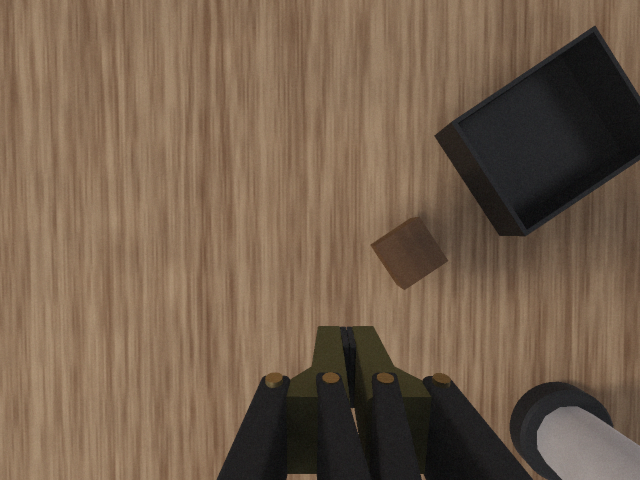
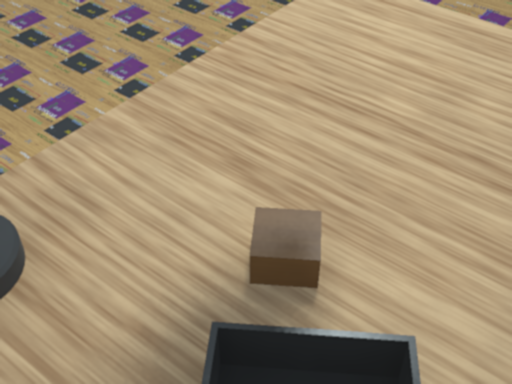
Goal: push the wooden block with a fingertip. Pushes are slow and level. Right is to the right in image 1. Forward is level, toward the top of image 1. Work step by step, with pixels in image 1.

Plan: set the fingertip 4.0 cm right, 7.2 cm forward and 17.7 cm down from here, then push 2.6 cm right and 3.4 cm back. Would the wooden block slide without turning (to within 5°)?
Center of mass: [407, 252]
Path: [371, 204] to [400, 242]
The line of the push goes through the center of mass.
That leaves almost no lever to turn it.
Answer: Yes.
